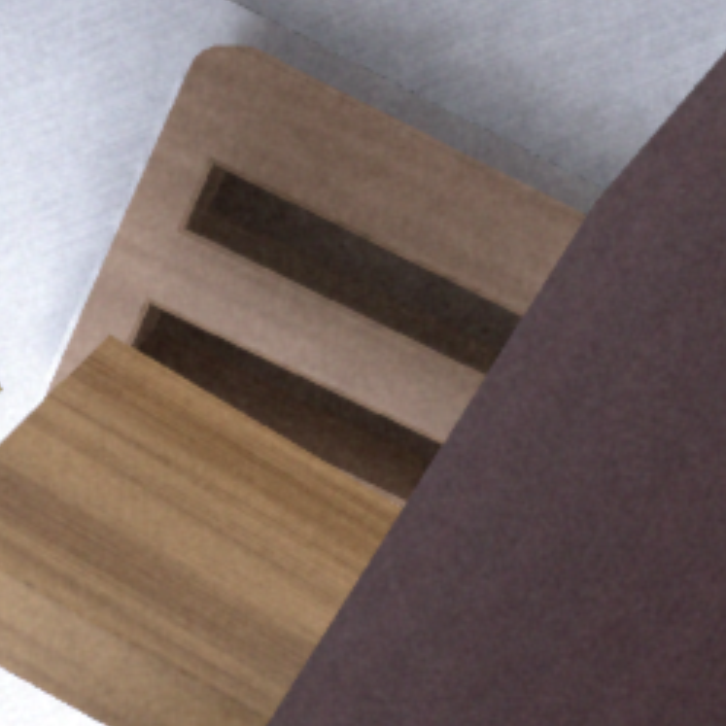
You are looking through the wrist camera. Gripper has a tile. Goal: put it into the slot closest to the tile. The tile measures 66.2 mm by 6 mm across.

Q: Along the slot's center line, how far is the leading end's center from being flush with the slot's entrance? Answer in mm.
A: Unclear when looking along the axis: roughly 16 to 40 mm. A look from the side would settle it.

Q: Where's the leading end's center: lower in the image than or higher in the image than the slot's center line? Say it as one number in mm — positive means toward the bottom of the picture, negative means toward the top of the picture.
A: 0.2

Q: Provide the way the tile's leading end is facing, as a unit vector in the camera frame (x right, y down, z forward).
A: [0.00, -0.28, 0.96]

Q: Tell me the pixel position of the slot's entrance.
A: [391, 458]

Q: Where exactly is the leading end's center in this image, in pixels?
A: [367, 518]

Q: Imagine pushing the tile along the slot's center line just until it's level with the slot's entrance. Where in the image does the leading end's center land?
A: [371, 459]

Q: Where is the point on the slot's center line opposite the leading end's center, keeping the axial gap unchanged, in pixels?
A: [390, 517]

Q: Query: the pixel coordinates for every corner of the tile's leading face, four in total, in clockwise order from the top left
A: [110, 333], [640, 649], [610, 693], [82, 382]

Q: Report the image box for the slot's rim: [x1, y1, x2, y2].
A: [121, 304, 654, 605]

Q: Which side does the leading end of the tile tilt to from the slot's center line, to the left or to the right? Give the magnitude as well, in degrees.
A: 0°

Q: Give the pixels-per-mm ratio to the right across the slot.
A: 8.2

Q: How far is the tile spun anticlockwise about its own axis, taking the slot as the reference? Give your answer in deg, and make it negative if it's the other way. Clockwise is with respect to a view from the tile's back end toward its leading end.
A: -5

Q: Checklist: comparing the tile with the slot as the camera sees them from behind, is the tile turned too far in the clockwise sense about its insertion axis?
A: Yes
